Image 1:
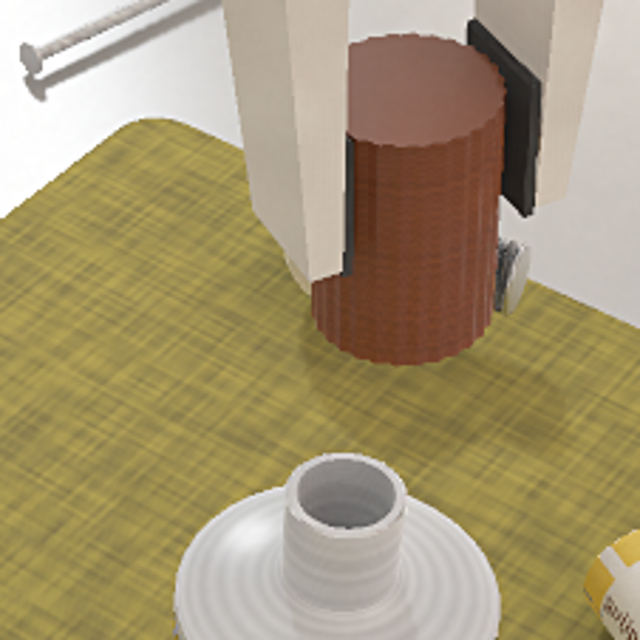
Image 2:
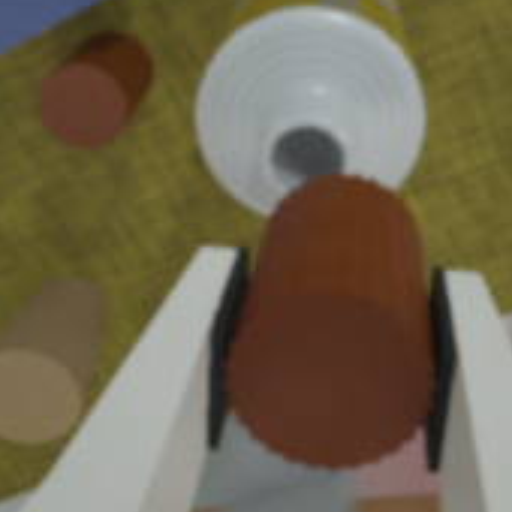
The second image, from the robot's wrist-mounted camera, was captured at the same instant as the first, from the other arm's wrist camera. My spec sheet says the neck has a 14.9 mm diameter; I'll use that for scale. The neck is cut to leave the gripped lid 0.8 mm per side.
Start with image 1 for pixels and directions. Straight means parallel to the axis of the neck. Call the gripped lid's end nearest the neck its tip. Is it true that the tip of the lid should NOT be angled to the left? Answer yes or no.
no
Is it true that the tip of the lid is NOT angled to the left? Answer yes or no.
yes
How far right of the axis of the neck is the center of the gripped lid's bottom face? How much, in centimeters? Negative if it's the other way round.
0.45
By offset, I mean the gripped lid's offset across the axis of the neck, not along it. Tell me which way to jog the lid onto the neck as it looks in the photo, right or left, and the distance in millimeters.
Left, 4.5 millimeters
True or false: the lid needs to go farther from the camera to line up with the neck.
False
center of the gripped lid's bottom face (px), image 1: [402, 306]
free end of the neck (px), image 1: [346, 493]
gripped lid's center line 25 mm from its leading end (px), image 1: [406, 123]
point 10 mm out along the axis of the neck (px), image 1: [351, 432]
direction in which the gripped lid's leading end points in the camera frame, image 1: [0.04, 0.69, 0.72]
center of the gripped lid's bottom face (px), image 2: [342, 245]
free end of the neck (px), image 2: [307, 161]
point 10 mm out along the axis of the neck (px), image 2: [305, 188]
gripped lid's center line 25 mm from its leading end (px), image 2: [331, 358]
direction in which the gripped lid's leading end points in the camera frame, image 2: [0.06, -0.33, 0.94]
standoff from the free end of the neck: 2.73 cm
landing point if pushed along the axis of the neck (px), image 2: [340, 162]
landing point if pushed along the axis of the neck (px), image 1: [384, 479]
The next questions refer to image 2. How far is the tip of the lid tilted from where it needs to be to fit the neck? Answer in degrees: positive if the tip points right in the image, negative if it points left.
+3.0°
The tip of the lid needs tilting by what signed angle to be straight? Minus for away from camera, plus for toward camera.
+1.9°
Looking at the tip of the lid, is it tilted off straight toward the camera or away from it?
Away
